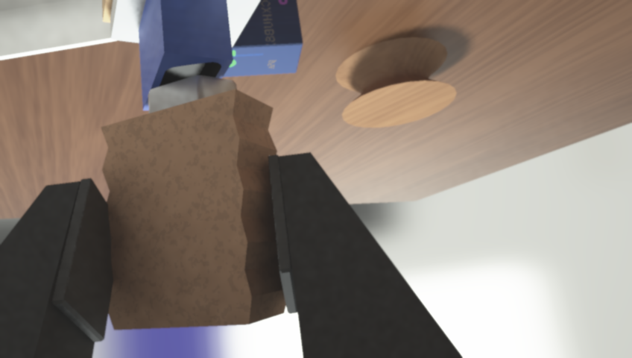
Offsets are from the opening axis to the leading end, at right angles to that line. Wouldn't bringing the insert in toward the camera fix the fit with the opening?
No

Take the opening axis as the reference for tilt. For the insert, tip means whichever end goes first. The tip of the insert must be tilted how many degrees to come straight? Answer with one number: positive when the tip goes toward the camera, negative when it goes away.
-5°

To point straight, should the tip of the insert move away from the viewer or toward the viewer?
away

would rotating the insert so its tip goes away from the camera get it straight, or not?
yes

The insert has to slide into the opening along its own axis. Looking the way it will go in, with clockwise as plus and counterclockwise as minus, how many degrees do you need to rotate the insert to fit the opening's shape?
-37°

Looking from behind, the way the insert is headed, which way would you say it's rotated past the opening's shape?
Clockwise.
